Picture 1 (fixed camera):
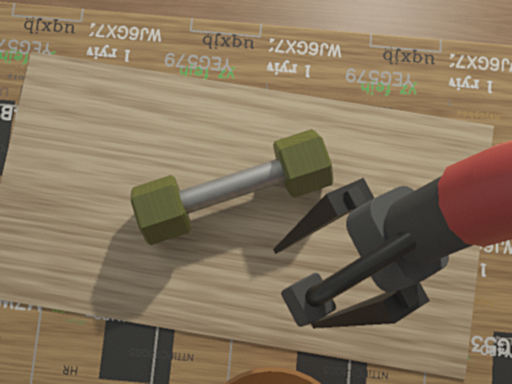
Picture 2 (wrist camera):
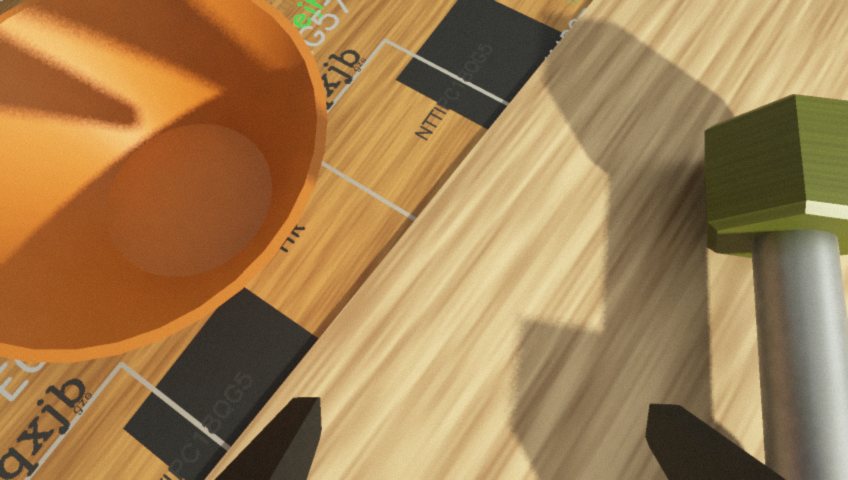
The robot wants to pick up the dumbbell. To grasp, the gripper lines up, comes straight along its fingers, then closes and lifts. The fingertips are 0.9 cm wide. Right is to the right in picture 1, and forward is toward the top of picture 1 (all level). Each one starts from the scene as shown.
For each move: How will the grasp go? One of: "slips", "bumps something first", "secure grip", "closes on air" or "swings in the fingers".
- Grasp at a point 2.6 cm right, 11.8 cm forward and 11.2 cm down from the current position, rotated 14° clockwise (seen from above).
bumps something first
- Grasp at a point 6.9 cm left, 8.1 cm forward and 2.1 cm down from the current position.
closes on air
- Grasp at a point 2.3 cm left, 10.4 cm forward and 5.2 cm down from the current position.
slips
